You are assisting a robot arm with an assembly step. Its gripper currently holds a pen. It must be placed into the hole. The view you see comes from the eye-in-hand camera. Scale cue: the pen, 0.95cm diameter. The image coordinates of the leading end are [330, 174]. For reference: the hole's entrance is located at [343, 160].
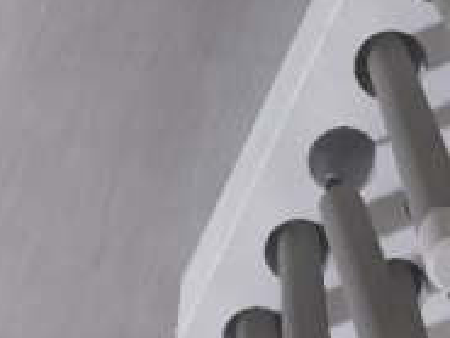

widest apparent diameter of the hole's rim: 72 px
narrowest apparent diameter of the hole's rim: 67 px
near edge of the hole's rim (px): [338, 127]
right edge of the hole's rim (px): [379, 154]
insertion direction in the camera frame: [0.00, -0.33, 0.94]
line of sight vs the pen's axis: 24°
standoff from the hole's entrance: 7 mm
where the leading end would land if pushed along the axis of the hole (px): [328, 163]
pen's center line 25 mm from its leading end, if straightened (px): [337, 218]

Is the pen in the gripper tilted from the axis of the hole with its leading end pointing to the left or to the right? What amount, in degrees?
4° left

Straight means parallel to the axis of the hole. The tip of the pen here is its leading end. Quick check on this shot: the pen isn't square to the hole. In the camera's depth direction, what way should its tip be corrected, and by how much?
Away from the camera, 3°

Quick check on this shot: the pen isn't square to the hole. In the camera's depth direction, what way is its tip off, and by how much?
Toward the camera, 3°

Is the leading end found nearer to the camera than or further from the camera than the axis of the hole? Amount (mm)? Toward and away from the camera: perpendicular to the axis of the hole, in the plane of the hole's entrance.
0 mm
